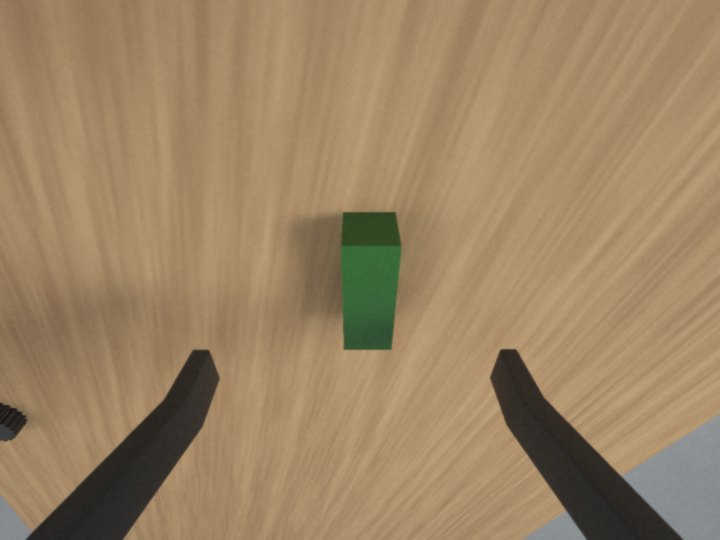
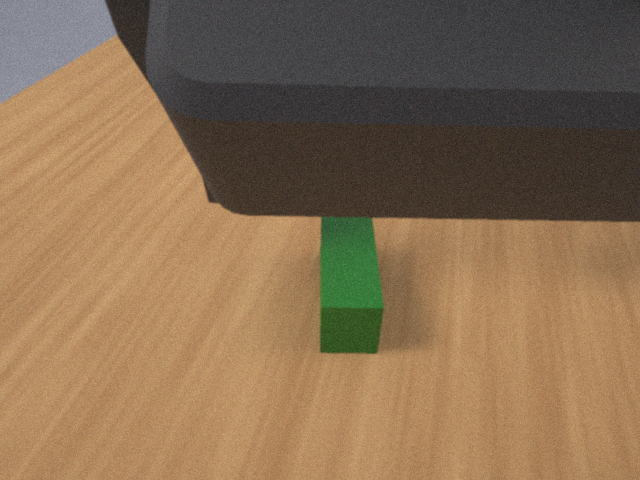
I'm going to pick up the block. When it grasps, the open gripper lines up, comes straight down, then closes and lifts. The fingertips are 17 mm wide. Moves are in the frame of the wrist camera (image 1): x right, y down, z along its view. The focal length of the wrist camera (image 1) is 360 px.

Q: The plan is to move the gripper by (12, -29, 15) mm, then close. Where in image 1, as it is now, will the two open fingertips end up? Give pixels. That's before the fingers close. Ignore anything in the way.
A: (260, 282) and (511, 282)

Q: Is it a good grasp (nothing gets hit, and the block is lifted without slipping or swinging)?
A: Yes

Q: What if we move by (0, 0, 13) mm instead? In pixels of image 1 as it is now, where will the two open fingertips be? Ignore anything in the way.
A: (228, 356) and (482, 355)

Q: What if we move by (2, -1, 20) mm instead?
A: (238, 350) and (481, 350)

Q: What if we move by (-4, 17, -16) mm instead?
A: (182, 431) and (500, 429)
